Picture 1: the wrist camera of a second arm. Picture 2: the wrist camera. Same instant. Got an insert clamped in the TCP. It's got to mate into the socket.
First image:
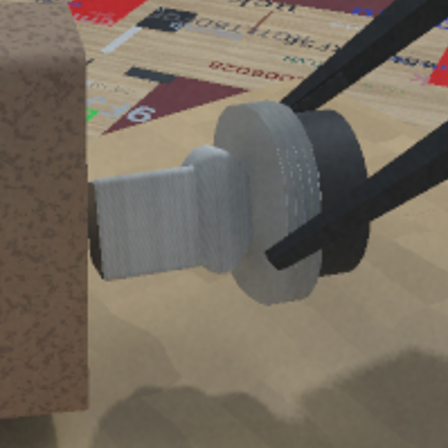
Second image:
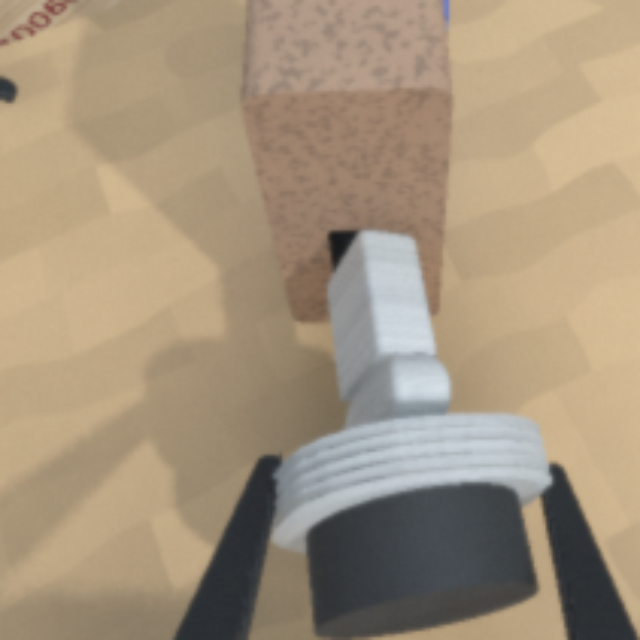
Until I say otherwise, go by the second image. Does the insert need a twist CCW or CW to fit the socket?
It needs a 20° twist CCW.

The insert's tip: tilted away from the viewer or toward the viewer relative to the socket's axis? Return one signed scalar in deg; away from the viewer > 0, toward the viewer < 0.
0

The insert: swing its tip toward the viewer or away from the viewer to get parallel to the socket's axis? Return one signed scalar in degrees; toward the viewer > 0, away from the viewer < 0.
0

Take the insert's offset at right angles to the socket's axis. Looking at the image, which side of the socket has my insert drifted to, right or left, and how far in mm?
Right, 2.0 mm

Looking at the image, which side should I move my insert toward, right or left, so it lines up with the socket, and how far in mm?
Left, 2.0 mm

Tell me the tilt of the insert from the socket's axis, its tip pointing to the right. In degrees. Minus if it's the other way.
-7

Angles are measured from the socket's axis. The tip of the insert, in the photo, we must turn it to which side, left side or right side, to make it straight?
right

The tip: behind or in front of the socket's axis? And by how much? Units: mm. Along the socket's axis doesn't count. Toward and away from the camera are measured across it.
in front, 8.4 mm
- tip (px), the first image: [92, 227]
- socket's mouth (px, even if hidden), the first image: [77, 259]
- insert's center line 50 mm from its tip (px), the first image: [270, 201]
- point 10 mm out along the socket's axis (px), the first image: [114, 256]
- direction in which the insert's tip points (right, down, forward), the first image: [-0.97, 0.14, -0.20]
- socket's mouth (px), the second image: [362, 257]
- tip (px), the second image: [371, 258]
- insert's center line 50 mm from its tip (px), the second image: [408, 498]
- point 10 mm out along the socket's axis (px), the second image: [362, 298]
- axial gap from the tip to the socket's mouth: 4.5 mm
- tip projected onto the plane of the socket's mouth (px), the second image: [370, 240]
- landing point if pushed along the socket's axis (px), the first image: [75, 228]

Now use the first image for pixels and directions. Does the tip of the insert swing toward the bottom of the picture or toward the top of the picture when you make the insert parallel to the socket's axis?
up

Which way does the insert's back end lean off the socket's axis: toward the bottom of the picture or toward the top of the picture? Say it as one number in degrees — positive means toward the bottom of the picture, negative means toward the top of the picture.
-4
